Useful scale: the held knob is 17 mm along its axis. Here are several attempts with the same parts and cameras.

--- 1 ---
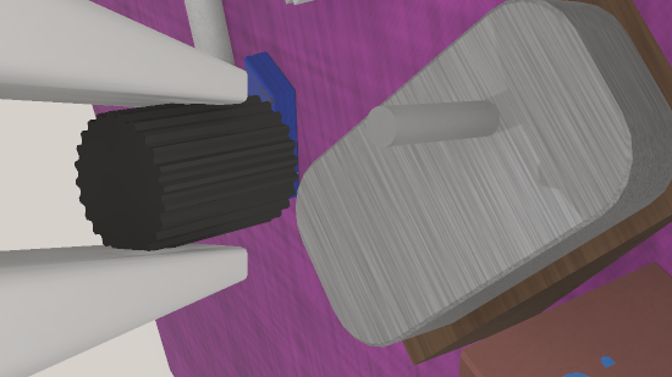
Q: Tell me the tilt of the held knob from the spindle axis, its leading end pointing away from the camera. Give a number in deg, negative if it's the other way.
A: 0.7
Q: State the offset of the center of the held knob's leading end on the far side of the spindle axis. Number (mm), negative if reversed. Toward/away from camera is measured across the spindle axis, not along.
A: 2.6
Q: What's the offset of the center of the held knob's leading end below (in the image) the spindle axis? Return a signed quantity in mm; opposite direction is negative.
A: 2.4
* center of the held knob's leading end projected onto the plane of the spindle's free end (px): [367, 146]

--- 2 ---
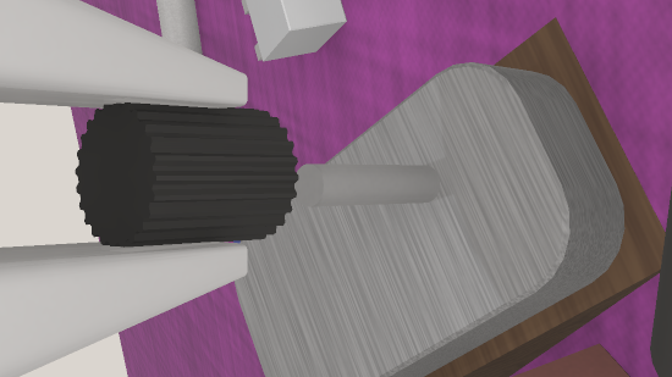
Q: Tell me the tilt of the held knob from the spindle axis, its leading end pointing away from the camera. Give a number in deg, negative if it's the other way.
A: -1.8
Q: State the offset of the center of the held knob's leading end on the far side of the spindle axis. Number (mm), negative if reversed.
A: -1.6
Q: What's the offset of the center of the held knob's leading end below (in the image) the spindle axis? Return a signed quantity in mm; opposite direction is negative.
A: -1.3
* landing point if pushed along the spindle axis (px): [317, 174]

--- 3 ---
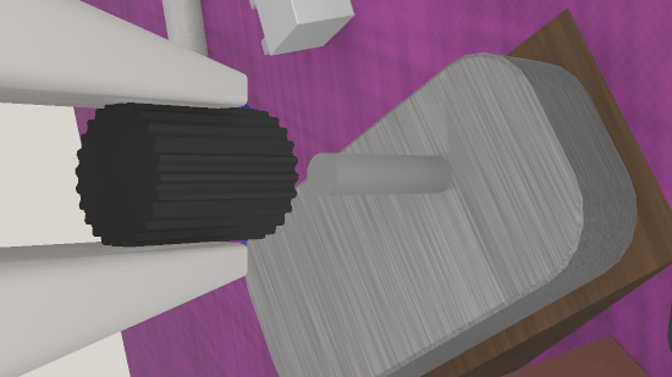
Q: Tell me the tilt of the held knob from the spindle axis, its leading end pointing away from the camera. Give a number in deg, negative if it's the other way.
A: 0.0
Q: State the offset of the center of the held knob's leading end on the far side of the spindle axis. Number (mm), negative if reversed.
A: 0.0
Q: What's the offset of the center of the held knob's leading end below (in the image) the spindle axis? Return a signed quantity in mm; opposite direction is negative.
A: 0.0
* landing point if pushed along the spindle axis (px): [322, 174]

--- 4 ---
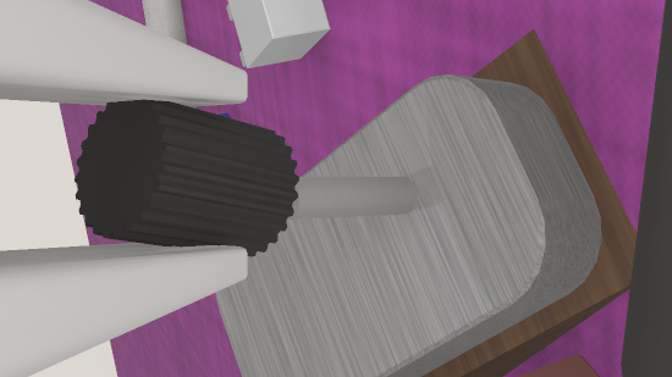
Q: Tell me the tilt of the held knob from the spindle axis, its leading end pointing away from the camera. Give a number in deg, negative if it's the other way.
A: 1.0
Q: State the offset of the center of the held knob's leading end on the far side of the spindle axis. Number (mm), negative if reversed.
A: -3.7
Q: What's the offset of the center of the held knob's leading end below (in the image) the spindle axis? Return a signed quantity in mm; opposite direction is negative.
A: -0.8
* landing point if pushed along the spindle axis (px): [305, 191]

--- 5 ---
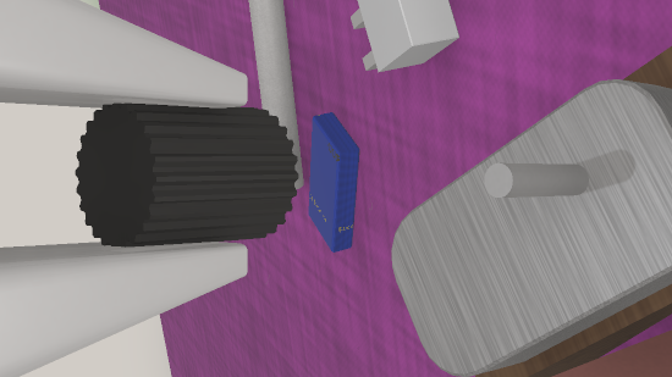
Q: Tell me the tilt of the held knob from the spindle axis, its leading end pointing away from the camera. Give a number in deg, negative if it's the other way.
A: -1.8
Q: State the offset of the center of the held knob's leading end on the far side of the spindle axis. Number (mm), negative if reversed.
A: 0.5
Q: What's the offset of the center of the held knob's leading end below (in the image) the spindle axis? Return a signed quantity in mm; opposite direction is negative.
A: -1.0
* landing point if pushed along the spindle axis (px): [495, 173]

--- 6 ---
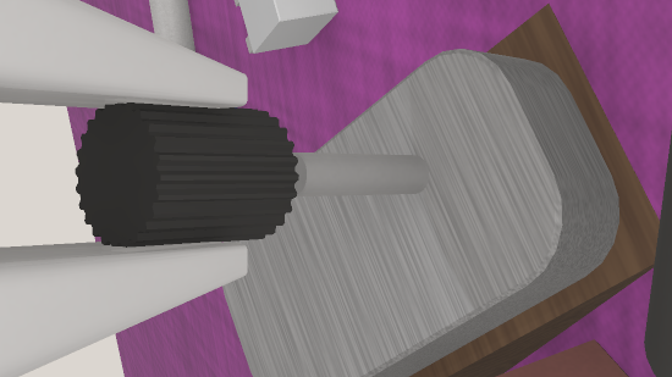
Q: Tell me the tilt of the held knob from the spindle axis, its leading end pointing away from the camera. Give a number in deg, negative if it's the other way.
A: 0.0
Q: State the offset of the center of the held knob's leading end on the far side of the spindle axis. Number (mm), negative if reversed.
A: -0.1
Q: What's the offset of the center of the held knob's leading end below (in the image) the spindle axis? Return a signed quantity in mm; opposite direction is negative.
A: 0.0
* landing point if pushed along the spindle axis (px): [291, 174]

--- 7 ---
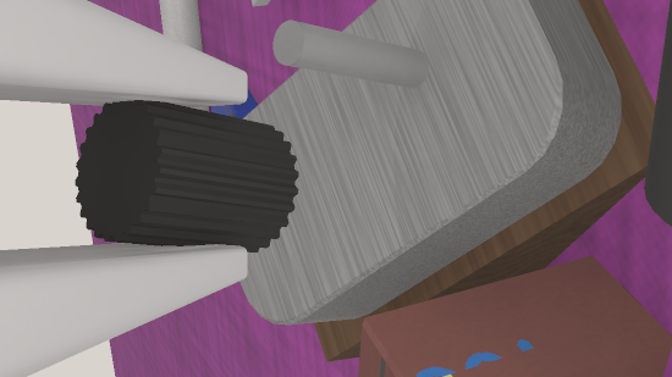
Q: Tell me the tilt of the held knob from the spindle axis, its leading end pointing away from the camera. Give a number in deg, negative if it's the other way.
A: -0.7
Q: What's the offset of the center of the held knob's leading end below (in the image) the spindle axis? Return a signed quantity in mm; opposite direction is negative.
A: 16.7
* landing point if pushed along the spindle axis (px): [276, 189]

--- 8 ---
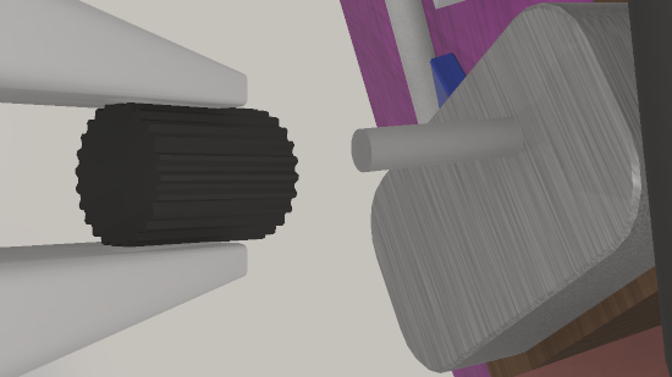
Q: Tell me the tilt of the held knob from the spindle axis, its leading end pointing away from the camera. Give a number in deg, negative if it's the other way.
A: 19.2
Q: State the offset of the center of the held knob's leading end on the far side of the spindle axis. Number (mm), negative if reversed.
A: 1.0
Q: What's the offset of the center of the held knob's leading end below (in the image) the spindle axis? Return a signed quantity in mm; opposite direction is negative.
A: 1.5
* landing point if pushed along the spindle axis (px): [358, 163]
